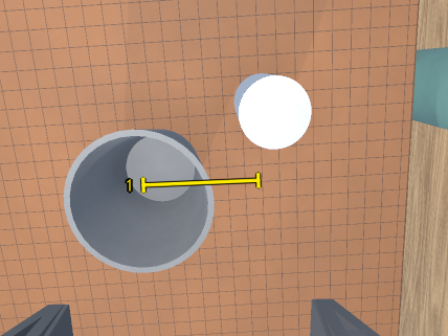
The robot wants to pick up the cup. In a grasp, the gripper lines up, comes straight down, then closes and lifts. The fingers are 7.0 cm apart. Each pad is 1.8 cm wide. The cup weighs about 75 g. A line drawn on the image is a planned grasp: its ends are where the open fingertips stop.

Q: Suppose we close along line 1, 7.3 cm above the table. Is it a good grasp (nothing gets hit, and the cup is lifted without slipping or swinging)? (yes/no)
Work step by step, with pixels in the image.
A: Open fingertips: (143, 185) and (258, 180)
Way in: clear.
The fingers overlap it by 2.2 cm from their tips.
Width at the pads: 0.8 cm
Once gripped, the pads press on it about 15° from head-on.
Weight: about 75 g
Center of mass: (152, 182), 3.9 cm horizontally from the middle of where it's gripped
The pads can hold that.
Answer: yes
